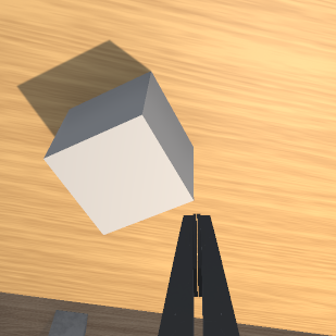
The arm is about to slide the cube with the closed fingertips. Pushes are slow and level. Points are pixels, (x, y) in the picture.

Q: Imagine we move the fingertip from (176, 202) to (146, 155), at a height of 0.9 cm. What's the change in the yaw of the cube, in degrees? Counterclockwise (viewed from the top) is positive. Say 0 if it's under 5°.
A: 0
